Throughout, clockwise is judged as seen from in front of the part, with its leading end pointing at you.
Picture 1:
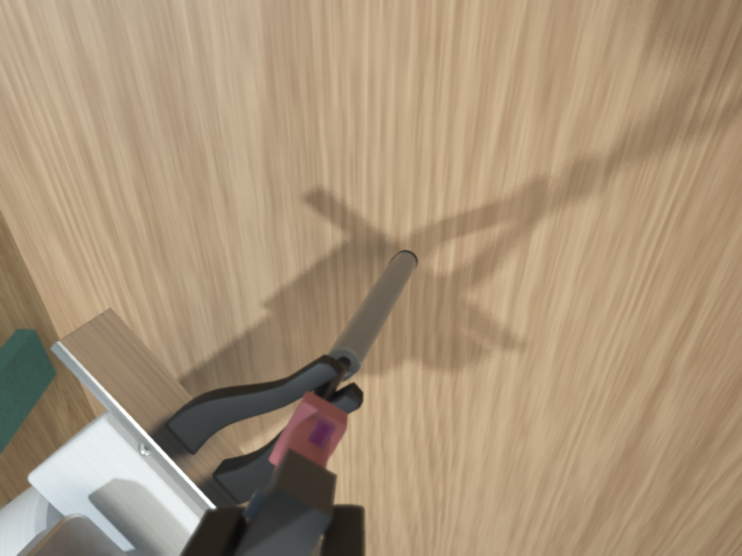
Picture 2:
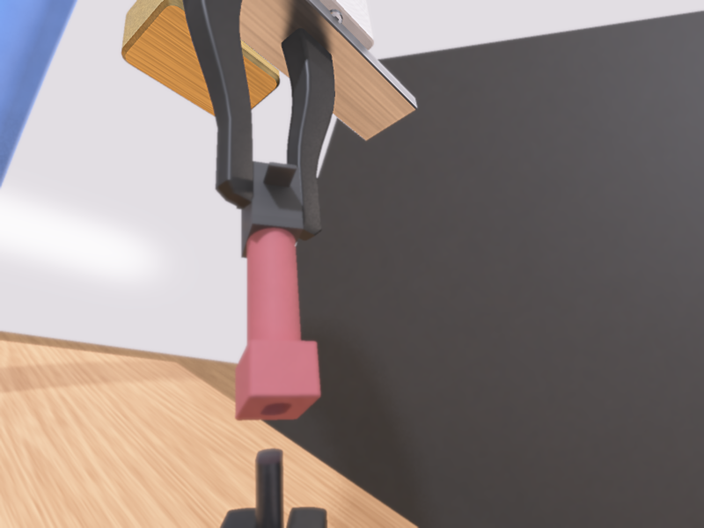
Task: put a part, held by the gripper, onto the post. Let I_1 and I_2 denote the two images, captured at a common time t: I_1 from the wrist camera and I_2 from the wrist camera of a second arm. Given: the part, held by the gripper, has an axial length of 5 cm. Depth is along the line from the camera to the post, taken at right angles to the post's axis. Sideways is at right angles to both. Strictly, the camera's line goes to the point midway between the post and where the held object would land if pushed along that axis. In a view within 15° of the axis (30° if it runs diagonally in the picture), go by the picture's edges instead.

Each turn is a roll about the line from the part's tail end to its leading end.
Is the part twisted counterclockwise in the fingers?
Yes
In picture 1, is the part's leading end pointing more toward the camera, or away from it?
Away
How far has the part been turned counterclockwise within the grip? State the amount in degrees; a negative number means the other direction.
+31
